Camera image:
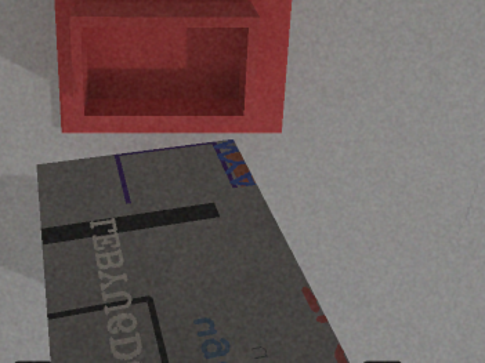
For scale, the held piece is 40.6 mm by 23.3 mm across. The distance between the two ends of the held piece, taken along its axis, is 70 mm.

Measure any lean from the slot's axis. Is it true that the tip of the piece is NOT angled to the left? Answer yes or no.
no

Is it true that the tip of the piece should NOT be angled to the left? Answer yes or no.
yes

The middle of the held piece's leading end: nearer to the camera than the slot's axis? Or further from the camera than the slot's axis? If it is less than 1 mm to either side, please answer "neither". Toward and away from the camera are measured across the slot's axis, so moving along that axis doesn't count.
Further

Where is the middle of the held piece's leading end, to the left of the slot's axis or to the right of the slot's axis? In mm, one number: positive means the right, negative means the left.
-6.1

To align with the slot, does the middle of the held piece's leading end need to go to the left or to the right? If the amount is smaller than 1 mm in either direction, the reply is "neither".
Right

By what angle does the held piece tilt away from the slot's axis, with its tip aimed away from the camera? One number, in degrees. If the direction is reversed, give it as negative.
-11

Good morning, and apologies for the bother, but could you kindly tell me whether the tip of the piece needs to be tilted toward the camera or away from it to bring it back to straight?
Away

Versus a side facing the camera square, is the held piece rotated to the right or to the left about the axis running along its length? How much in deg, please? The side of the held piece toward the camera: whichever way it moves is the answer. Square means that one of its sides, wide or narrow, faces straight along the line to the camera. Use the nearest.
Right, 12 deg
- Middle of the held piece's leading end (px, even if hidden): x=137, y=192
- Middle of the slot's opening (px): x=164, y=72
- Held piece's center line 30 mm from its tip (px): x=171, y=317
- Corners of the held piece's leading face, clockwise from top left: x=39, y=164, x=230, y=139, x=221, y=216, x=46, y=243
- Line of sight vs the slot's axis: 22 deg
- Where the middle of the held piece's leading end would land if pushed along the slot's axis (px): x=140, y=125
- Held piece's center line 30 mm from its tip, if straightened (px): x=132, y=295
